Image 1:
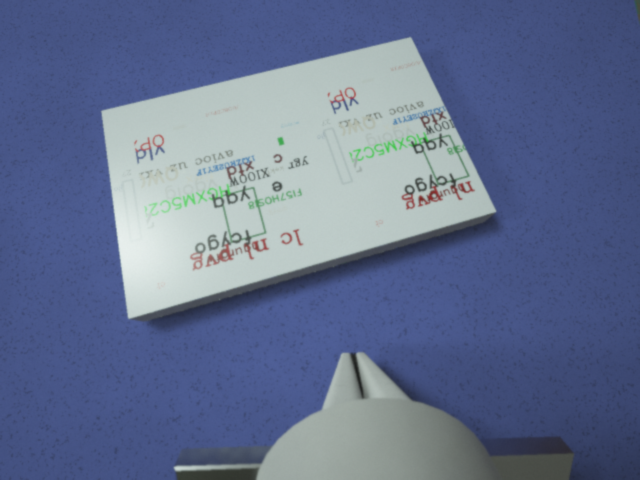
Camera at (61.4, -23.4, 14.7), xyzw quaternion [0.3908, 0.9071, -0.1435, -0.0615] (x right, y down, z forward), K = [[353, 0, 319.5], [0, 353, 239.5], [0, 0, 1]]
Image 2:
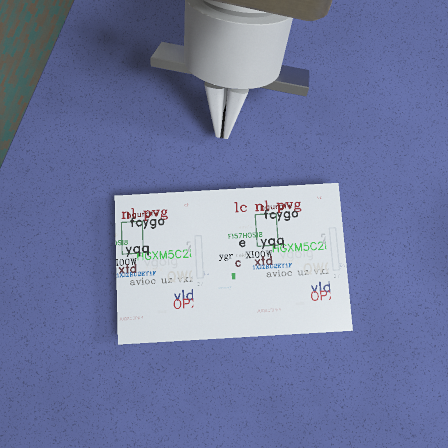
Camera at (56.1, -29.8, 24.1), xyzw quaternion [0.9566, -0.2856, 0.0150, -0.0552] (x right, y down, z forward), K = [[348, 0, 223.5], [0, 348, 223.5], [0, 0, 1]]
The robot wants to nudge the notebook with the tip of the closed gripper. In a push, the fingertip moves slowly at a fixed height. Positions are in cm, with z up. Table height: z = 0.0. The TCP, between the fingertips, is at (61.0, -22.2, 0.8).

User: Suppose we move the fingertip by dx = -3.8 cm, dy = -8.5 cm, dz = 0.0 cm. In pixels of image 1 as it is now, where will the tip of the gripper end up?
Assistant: (267, 163)

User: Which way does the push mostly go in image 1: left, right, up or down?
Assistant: up

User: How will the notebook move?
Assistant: It slides, and turns clockwise by about 15° (seen from above).
